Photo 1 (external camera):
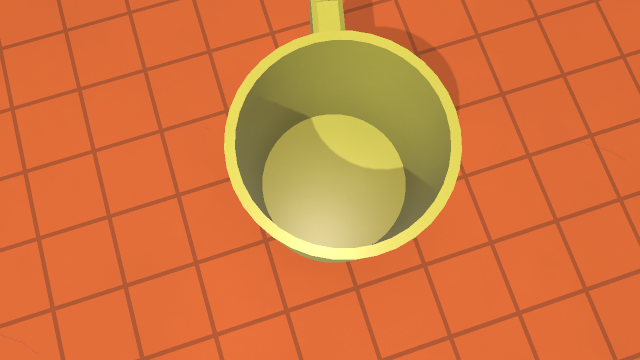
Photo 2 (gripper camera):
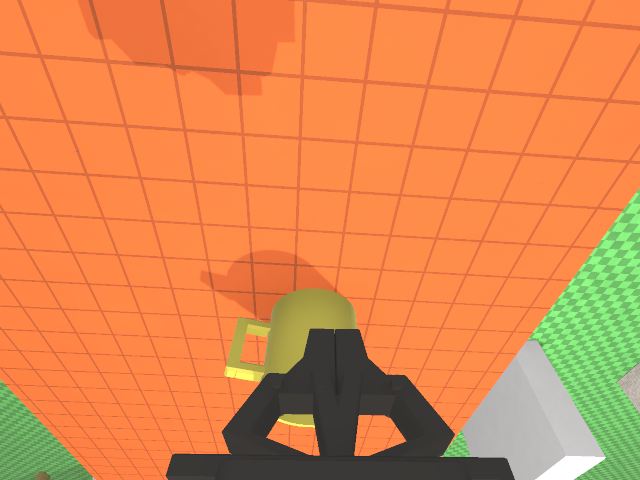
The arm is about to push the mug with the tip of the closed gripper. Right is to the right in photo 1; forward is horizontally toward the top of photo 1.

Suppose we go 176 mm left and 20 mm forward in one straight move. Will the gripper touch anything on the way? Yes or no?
No
